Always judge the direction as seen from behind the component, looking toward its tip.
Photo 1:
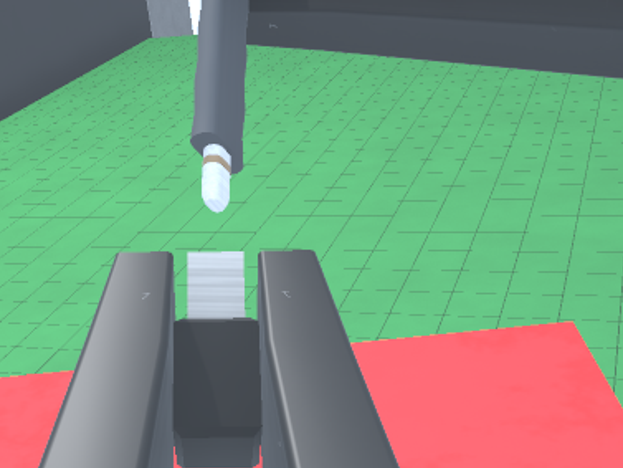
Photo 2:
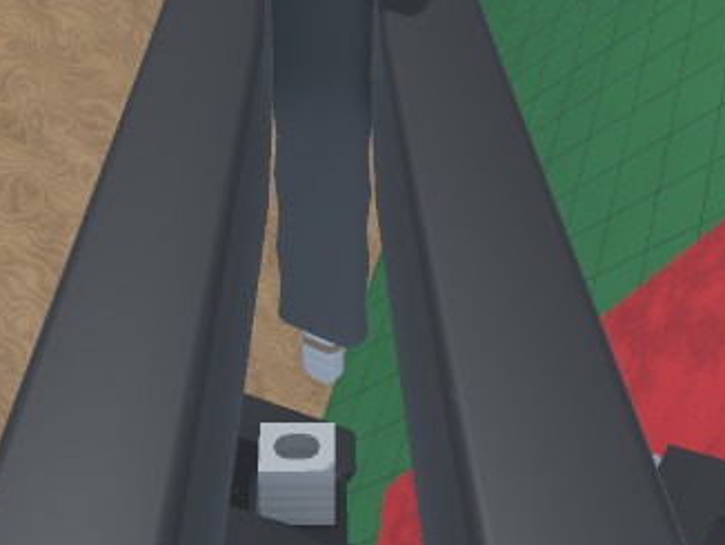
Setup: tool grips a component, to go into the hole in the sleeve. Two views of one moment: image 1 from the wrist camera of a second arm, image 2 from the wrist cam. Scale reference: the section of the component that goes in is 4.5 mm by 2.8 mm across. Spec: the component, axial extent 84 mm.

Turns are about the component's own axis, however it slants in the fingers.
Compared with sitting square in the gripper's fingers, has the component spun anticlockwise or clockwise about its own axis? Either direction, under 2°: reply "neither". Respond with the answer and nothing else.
Clockwise
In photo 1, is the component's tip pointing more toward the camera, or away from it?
Toward
